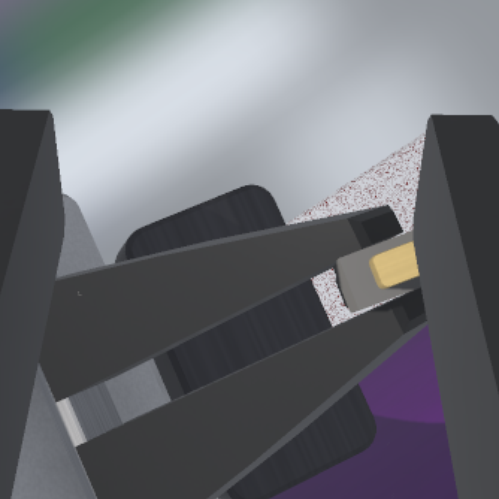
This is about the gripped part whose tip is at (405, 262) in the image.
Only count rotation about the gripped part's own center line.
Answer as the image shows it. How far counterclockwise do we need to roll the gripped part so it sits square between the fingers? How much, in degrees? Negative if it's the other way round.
4
